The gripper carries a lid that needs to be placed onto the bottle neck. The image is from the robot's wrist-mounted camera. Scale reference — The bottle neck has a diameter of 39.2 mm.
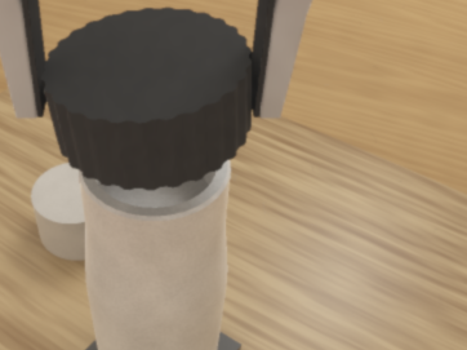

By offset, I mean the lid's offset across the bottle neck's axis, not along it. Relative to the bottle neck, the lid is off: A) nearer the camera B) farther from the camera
A

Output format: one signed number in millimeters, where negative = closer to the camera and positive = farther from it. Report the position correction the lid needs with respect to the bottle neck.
1.6

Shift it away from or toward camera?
Away

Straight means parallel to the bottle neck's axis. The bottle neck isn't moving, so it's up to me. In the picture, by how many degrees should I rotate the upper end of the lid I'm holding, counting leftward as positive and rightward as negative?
-5°

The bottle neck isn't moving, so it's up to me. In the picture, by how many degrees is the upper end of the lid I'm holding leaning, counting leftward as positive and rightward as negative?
5°

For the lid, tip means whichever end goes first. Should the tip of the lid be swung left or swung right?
It should be swung left.
